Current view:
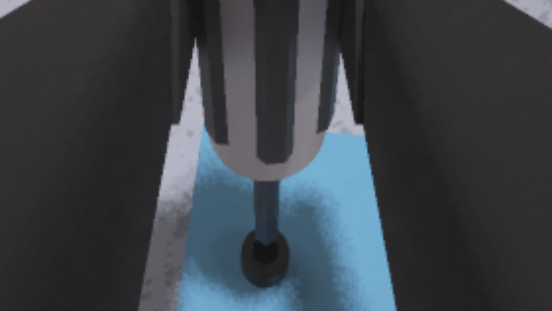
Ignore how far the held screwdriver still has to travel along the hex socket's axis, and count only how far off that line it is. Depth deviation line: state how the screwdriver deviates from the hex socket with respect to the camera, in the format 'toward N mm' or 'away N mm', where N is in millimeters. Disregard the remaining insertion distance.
toward 1.0 mm
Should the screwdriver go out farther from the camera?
Yes
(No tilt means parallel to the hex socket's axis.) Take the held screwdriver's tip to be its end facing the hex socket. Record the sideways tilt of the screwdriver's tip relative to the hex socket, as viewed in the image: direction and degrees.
Right, 2°
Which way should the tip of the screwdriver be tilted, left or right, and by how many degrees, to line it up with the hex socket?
Left, 2 degrees
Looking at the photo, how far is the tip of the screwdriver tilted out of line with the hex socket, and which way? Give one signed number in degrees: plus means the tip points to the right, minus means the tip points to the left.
2°
